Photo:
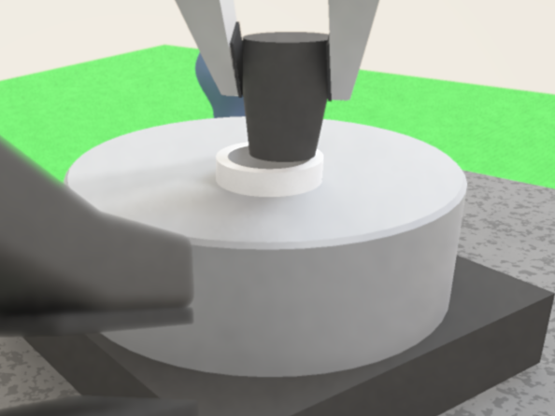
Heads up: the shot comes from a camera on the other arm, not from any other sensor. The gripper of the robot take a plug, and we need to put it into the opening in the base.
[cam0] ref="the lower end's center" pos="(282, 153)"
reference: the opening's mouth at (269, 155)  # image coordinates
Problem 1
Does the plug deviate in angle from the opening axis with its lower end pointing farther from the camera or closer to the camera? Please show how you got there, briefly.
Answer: If it were straight, the plug would be seen about 73° from end-on
It's seen about 76° from end-on
Its top leans 76 - 73 = 3° farther from the camera, so its lower end points closer to the camera
=> Closer
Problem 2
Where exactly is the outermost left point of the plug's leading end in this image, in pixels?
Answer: (249, 153)
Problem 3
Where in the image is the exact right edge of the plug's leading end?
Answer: (315, 154)
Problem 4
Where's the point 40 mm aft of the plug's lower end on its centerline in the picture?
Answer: (287, 47)
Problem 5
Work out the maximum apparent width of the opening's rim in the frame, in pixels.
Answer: 84 px
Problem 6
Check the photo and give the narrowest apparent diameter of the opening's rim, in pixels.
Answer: 25 px
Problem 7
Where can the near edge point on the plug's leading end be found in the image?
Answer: (282, 162)
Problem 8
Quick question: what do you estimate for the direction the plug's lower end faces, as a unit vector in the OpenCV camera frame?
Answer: [0.02, 0.91, 0.40]
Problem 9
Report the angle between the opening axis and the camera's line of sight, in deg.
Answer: 73°
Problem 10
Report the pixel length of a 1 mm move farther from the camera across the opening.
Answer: 0.8
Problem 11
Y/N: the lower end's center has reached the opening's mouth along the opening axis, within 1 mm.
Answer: Yes
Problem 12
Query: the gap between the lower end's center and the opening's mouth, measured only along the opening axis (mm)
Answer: 0.8 mm
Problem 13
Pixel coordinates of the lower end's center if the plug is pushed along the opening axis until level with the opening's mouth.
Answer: (282, 155)
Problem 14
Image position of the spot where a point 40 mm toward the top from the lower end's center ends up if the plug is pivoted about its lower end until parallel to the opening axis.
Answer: (286, 48)
